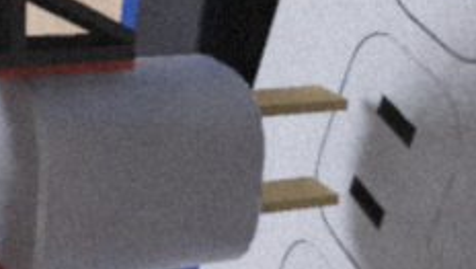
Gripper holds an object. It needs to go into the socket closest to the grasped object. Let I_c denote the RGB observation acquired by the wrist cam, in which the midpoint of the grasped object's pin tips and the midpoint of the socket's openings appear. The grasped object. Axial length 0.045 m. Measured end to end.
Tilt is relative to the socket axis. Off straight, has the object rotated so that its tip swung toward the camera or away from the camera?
Away from the camera
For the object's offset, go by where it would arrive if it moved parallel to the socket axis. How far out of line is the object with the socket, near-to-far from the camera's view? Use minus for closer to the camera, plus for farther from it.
+4.1 mm
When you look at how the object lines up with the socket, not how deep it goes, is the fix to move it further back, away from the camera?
No
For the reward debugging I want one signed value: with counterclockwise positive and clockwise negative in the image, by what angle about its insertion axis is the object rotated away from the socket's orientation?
16.0°
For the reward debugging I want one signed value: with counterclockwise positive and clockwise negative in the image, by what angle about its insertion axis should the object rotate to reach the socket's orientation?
-16.0°
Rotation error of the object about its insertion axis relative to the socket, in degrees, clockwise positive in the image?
-16.0
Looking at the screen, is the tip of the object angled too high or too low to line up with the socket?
Too high
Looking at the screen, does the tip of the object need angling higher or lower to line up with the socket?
Lower
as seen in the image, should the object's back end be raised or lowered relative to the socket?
it should be raised.
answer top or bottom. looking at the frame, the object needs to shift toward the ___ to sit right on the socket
bottom
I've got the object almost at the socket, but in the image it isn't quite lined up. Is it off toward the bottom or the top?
top
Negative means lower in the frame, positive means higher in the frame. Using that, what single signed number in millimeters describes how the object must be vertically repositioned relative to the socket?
-2.3 mm
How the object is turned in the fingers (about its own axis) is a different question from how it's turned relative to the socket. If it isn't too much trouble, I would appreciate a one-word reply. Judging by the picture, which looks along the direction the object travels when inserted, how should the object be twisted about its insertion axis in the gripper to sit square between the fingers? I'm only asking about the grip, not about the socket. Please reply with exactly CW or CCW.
CCW
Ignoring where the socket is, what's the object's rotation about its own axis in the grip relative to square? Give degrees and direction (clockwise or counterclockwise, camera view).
8.5° clockwise
